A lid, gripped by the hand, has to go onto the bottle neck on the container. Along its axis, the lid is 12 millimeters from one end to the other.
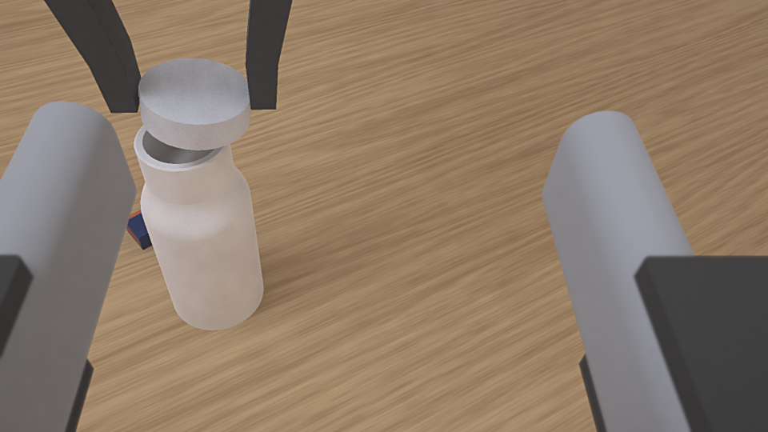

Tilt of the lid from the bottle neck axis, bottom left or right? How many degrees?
left, 8°
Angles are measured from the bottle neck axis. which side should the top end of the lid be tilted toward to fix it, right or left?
left
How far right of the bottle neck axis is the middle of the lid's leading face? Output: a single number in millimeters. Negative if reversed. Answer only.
+7.5
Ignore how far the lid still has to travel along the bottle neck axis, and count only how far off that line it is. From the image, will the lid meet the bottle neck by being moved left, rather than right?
Yes
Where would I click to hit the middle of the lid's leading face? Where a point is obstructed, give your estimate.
[196, 115]
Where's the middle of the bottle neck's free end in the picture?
[181, 137]
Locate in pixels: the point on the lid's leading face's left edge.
[141, 118]
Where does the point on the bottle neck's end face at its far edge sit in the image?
[176, 110]
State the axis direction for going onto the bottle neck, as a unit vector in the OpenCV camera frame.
[-0.07, 0.65, 0.76]
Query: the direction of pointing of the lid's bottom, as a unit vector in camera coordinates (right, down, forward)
[-0.20, 0.66, 0.72]
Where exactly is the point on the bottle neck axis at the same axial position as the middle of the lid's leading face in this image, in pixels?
[176, 116]
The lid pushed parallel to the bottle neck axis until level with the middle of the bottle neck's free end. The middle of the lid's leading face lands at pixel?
[201, 136]
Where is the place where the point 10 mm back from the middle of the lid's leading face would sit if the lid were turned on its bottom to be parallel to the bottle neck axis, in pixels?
[192, 95]
